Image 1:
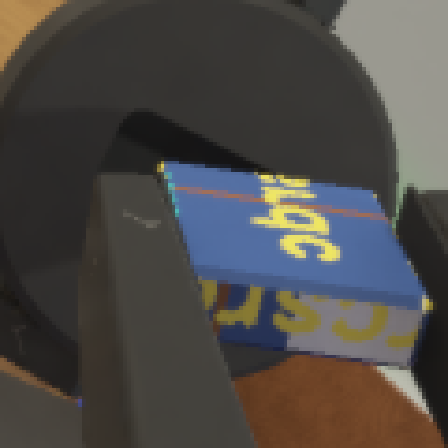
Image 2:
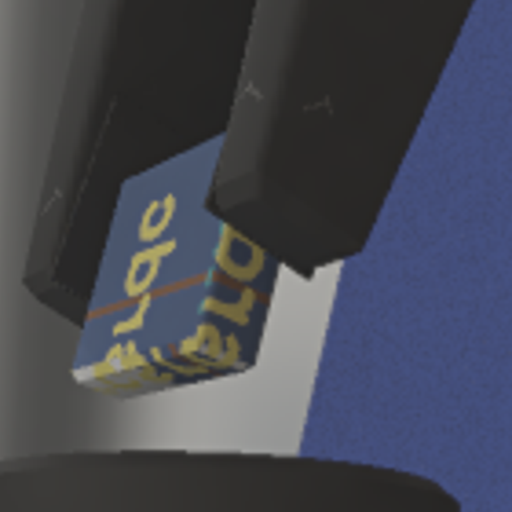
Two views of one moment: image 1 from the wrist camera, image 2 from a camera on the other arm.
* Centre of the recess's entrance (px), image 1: x=210, y=191
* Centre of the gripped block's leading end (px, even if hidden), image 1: x=259, y=204
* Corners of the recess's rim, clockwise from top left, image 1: x=133, y=102, x=331, y=201, x=287, y=279, x=90, y=181
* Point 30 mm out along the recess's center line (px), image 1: x=281, y=274
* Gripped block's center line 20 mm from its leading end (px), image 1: x=298, y=316
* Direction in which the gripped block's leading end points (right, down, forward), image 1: [0.09, -0.37, 0.92]
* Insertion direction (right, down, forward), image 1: [0.04, -0.16, 0.99]
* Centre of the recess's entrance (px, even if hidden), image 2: x=180, y=488
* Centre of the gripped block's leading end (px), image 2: x=155, y=377
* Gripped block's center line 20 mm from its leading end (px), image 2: x=210, y=168
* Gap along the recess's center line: 9.8 mm
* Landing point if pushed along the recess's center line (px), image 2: x=151, y=489
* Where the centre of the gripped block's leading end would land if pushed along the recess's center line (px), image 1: x=237, y=182
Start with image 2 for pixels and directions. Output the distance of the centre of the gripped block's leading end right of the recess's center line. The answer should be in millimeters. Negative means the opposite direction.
-2.4
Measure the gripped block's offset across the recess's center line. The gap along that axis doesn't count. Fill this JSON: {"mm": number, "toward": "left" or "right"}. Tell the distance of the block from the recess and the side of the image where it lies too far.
{"mm": 2.4, "toward": "left"}
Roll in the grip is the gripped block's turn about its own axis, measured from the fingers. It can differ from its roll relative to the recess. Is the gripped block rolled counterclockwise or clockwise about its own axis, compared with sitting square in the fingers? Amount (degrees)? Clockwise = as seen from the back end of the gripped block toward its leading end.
Clockwise, 3°
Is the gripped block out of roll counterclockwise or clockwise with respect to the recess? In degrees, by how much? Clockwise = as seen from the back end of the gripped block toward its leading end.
Counterclockwise, 19°
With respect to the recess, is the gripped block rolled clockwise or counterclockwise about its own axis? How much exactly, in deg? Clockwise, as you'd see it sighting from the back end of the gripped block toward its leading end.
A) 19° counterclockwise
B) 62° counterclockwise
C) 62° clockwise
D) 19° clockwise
A
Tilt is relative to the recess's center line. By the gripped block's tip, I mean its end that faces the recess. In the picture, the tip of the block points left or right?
left
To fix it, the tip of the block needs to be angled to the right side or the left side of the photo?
It needs to be angled to the right side.
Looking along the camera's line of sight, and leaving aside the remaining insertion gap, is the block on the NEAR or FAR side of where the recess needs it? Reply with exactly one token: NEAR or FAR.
FAR
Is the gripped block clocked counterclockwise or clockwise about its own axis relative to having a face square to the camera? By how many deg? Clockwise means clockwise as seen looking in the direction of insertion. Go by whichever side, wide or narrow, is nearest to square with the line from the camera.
Counterclockwise, 31°
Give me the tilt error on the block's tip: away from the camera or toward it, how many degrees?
Toward the camera, 7°
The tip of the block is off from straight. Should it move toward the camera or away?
away
